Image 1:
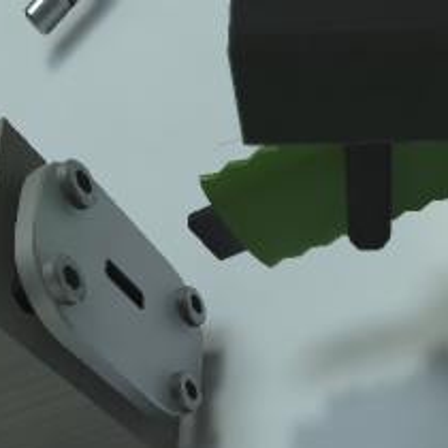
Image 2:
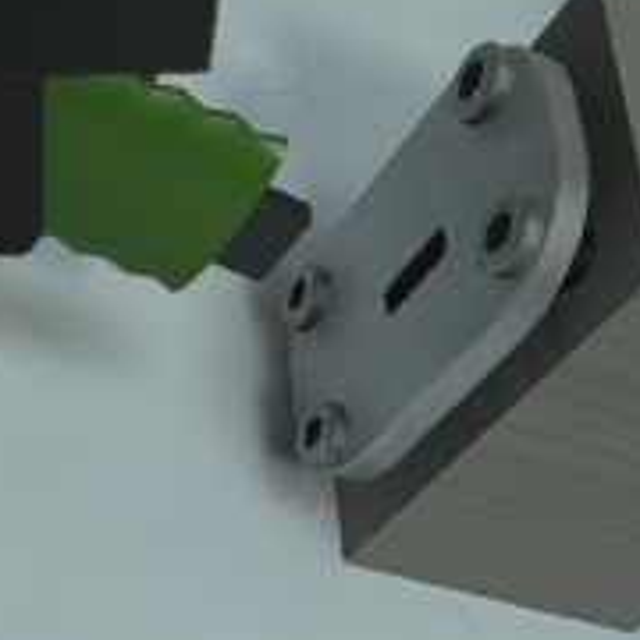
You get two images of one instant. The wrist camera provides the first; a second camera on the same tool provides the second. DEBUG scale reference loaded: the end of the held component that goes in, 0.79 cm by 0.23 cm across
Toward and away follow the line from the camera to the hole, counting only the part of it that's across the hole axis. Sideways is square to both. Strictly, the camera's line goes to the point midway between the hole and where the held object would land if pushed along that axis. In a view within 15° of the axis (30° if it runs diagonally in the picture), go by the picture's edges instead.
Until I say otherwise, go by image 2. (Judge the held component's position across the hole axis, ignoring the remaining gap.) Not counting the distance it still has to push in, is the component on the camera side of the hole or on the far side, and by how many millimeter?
On the camera side, 2.1 mm.
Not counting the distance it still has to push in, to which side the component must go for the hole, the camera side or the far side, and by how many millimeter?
To the far side, 2.1 mm.
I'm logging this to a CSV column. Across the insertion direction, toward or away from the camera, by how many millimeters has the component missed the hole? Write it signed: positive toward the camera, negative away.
2.1
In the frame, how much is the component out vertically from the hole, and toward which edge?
1.2 mm, toward the bottom edge
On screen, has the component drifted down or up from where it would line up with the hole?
Down
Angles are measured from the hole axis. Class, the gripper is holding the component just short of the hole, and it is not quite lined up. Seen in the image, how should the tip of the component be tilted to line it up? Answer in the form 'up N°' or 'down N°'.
up 4°
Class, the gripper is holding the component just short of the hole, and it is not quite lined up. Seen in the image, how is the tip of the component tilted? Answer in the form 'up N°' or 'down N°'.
down 4°
